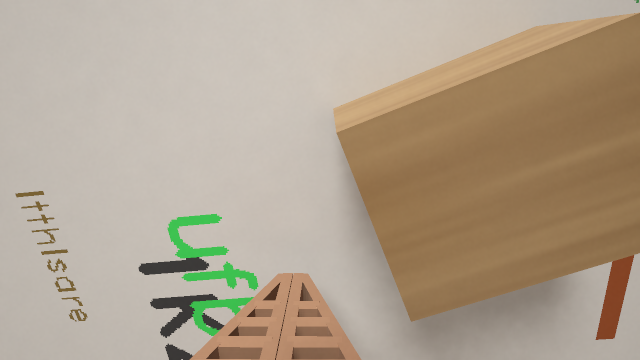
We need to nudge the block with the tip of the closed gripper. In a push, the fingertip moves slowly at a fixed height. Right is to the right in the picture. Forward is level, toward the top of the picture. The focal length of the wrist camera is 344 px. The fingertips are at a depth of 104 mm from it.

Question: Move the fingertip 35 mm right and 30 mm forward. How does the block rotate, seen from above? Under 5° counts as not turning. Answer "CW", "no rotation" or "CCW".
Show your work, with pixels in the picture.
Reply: The push goes from (293, 283) to (420, 193).
In the picture, it goes mostly right.
The center of mass is at (475, 168). Projected to the push's height, it's at (467, 162).
The push's line passes through the center of mass.
Pushing right, through the center of mass, slides it with almost no turn.
Answer: no rotation
